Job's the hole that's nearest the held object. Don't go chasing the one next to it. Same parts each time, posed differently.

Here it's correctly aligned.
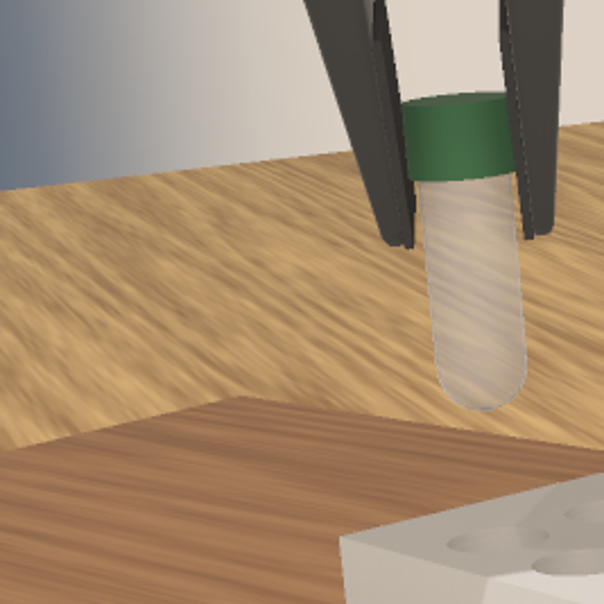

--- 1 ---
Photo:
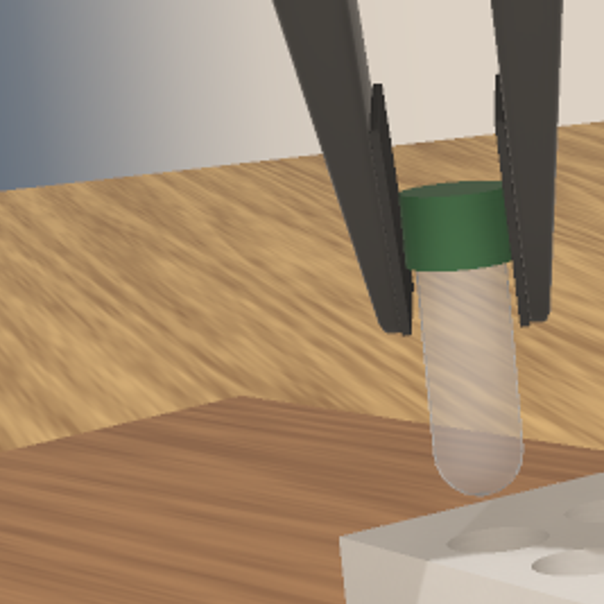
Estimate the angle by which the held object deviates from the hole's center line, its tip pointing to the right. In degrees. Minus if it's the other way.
0
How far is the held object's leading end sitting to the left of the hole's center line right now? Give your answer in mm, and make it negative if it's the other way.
1.4
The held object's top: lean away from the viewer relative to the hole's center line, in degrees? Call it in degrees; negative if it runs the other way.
0
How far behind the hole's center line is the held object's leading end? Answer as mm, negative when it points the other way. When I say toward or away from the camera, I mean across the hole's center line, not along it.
0.4
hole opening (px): [498, 539]
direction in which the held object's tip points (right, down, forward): [0.08, 0.96, 0.28]

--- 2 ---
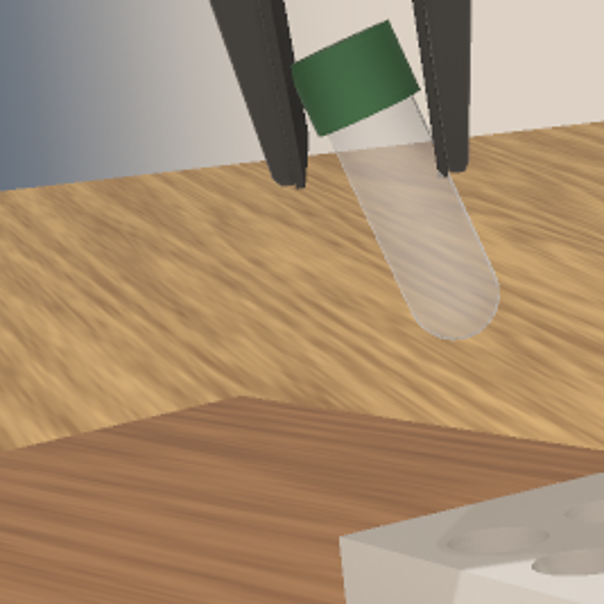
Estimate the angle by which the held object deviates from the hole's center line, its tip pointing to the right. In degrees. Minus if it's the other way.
20
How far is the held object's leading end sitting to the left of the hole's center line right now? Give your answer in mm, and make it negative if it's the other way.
0.8
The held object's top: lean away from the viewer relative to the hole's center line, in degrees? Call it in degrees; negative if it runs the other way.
2
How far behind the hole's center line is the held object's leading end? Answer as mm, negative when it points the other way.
-4.8
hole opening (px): [498, 539]
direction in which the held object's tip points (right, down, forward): [0.41, 0.88, 0.24]

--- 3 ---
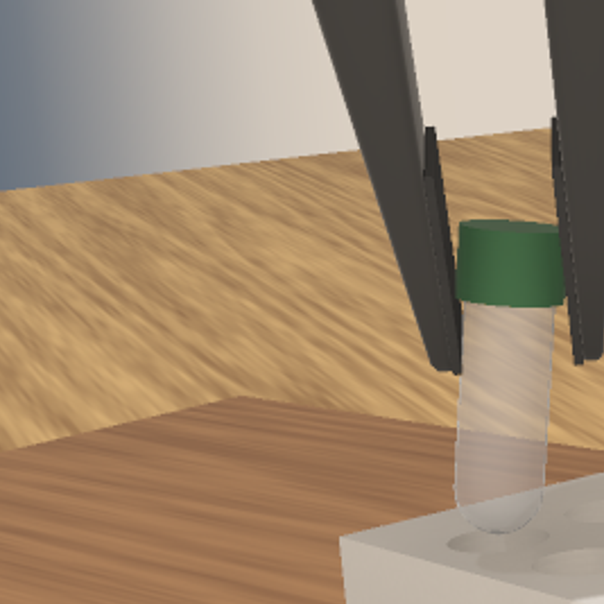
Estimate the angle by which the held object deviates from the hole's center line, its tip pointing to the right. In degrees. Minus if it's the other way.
-8
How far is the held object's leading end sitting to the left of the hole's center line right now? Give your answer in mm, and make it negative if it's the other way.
0.1
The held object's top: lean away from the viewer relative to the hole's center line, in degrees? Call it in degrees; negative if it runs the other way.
2
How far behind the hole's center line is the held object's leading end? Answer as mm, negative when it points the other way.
-1.6
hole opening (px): [498, 539]
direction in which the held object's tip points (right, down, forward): [-0.06, 0.97, 0.24]

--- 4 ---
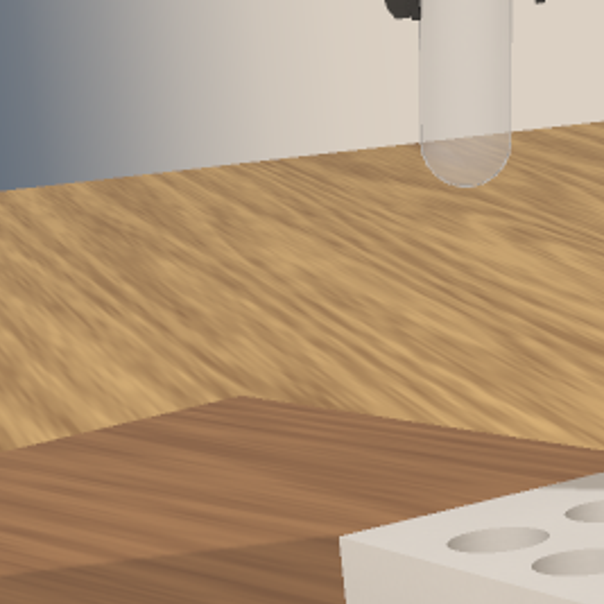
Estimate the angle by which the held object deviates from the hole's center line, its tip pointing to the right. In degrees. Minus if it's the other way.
-5
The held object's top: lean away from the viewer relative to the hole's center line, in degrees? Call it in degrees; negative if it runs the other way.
-4
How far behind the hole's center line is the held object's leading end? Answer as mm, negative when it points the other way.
4.3
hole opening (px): [498, 539]
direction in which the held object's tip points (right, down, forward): [-0.01, 0.94, 0.33]

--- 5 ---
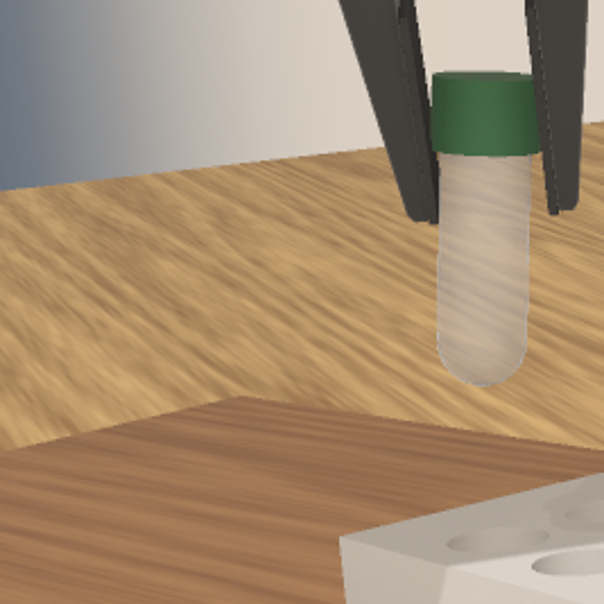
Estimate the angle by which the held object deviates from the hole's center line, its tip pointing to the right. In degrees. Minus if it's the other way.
-6
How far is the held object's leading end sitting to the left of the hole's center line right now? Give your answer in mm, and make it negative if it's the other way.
0.3
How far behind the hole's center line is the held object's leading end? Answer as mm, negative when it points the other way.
4.9
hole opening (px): [498, 539]
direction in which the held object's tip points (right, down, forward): [-0.03, 0.96, 0.27]

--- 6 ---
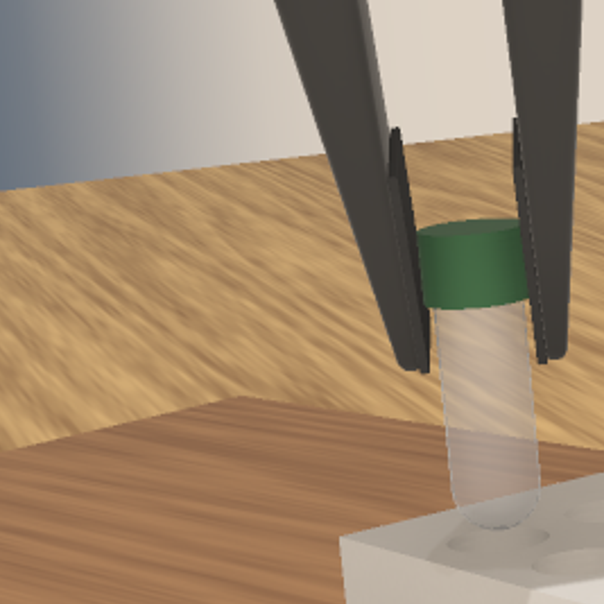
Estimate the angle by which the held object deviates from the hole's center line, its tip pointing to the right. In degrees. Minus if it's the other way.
0
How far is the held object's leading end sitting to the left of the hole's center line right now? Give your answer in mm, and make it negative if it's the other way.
-0.4
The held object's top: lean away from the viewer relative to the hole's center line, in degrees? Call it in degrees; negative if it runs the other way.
0
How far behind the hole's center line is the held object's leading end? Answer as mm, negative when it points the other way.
2.2
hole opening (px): [498, 539]
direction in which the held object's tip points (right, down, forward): [0.08, 0.96, 0.27]

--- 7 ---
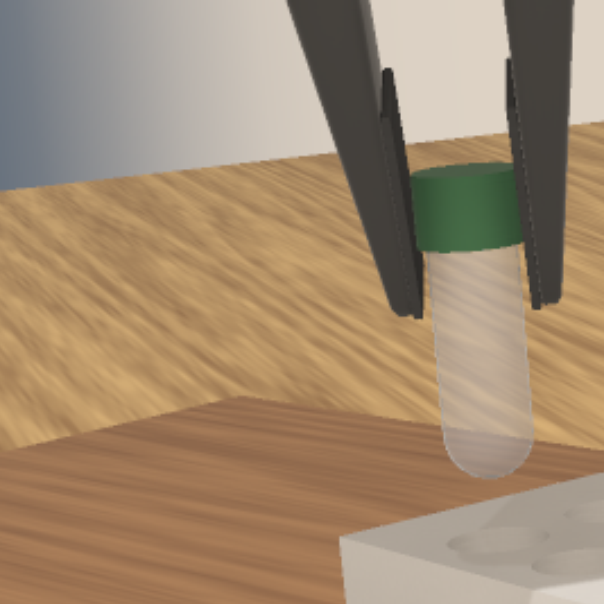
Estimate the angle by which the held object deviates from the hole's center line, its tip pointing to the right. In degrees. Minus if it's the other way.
0
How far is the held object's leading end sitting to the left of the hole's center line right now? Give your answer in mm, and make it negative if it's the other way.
0.0
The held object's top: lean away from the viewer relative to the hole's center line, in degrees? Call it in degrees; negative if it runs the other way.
0
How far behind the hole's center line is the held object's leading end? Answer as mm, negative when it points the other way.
0.0
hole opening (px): [498, 539]
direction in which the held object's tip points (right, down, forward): [0.08, 0.96, 0.27]
